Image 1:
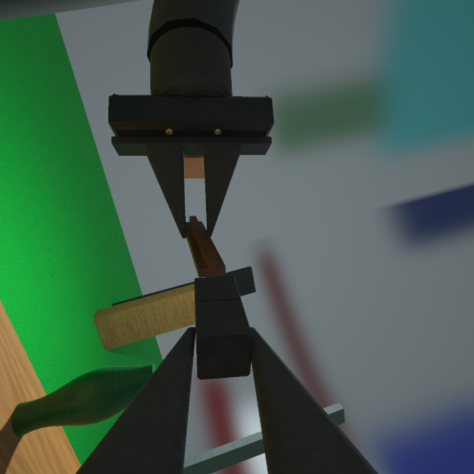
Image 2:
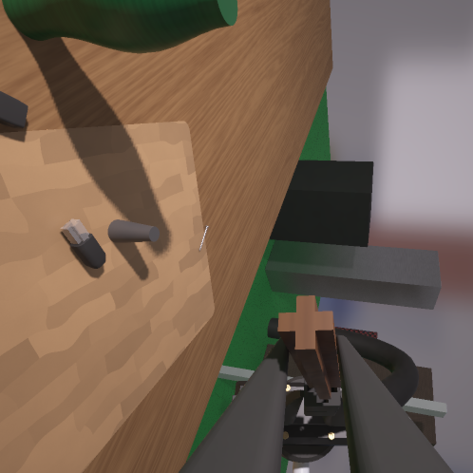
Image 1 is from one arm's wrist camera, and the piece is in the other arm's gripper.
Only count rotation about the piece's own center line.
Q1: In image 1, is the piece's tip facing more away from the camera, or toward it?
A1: Toward
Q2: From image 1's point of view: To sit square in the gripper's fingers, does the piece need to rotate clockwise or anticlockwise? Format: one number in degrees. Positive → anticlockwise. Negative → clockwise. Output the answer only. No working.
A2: 0
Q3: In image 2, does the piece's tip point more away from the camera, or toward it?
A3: Away
